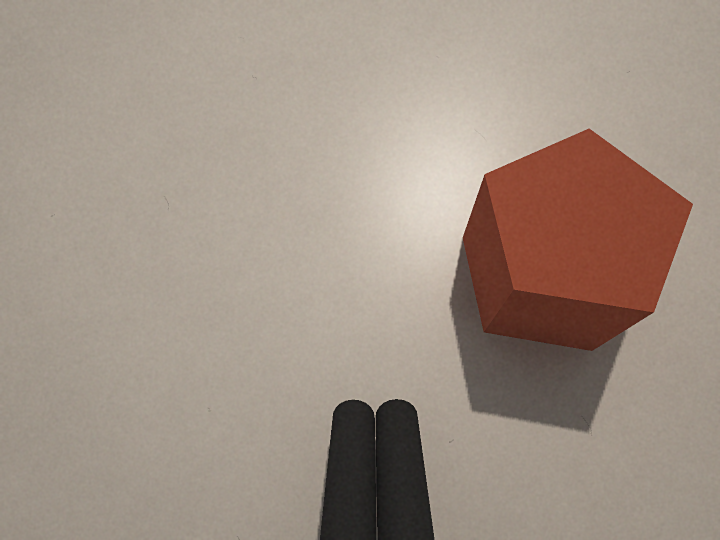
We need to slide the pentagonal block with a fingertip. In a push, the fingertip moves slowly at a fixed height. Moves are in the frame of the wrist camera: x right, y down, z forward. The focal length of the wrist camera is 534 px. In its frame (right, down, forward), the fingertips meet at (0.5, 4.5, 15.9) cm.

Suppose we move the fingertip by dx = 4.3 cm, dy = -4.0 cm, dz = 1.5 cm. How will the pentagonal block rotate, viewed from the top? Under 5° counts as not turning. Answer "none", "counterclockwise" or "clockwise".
none
